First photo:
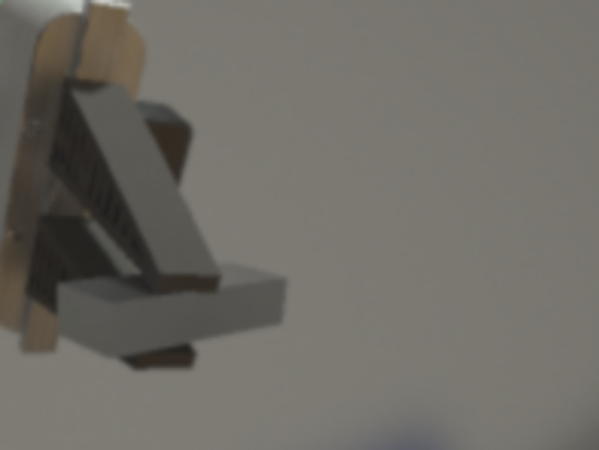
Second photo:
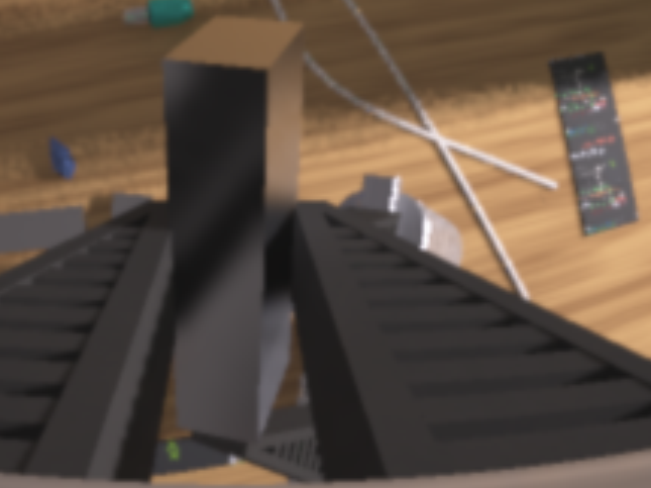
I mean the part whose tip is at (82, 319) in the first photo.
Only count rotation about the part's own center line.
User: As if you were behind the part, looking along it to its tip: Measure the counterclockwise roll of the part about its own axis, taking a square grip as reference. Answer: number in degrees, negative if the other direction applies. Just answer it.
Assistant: -16
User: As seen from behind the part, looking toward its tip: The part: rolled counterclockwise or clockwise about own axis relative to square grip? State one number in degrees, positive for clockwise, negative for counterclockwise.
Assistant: 16
